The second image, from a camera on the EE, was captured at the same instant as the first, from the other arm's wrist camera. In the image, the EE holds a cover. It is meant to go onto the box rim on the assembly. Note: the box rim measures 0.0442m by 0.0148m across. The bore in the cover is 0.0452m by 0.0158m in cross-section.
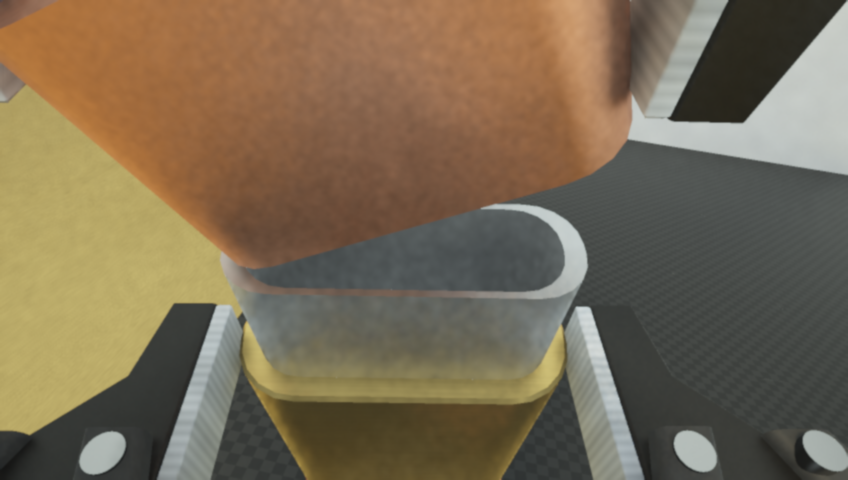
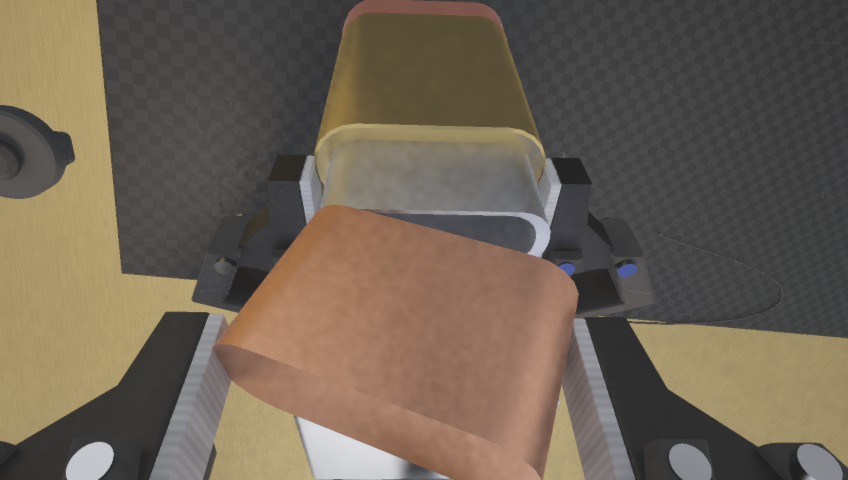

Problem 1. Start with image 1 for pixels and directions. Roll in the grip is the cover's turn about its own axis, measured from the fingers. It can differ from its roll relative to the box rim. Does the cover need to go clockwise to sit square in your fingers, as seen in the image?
Yes

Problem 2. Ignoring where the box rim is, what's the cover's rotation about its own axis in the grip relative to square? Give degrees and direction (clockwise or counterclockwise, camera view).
3° counterclockwise

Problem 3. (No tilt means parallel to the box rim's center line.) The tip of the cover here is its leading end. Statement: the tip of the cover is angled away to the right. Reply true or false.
true

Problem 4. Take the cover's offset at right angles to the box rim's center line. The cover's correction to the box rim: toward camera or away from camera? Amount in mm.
Toward camera, 3 mm.

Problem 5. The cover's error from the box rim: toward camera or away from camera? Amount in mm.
Away from camera, 3 mm.

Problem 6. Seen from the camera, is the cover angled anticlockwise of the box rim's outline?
Yes

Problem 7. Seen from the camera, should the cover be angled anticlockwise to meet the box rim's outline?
No

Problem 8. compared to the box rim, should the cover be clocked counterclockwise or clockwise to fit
clockwise

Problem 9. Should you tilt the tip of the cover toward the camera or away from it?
toward

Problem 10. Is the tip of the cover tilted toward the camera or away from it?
away
